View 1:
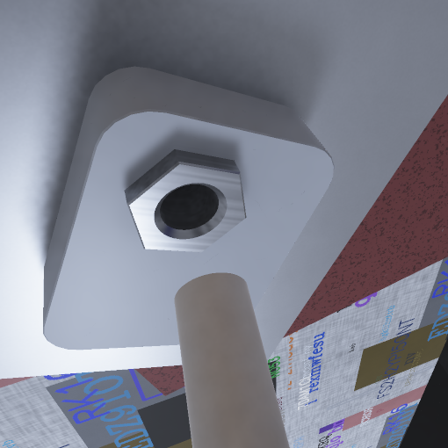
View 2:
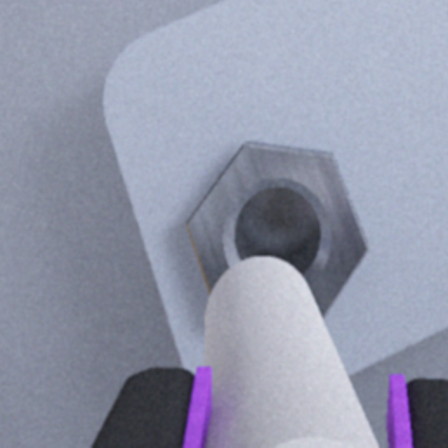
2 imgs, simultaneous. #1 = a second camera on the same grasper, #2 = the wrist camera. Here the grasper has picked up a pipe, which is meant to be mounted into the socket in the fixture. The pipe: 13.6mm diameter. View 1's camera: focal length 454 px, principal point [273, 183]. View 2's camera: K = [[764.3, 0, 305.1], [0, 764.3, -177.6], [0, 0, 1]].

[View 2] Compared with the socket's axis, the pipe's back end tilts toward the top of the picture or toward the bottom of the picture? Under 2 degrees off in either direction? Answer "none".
none
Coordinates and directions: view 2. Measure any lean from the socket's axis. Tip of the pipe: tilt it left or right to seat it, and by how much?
Right by 7°
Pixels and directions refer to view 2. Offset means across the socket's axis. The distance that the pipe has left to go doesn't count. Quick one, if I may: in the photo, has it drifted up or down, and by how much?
Down, 4.0 mm
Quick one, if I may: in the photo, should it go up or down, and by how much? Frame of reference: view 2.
Up, 4.0 mm
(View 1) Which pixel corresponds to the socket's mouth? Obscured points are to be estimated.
[191, 212]
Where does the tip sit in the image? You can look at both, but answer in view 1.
[211, 295]
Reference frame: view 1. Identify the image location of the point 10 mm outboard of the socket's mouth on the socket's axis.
[201, 242]
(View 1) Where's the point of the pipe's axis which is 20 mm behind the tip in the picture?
[232, 405]
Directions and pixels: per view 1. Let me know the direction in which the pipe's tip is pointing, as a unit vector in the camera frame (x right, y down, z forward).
[-0.26, -0.68, 0.69]
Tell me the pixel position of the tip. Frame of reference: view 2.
[260, 318]
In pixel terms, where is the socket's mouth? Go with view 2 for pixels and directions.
[277, 236]
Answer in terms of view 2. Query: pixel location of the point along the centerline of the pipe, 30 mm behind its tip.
[281, 427]
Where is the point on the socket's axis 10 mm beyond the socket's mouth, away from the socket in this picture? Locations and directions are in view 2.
[274, 251]
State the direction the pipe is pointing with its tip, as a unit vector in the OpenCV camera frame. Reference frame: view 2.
[-0.12, 0.30, 0.95]
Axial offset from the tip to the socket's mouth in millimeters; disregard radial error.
26.9 mm
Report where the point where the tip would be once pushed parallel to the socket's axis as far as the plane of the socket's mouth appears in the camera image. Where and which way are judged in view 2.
[270, 264]
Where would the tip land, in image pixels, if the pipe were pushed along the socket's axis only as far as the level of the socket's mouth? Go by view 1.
[181, 202]
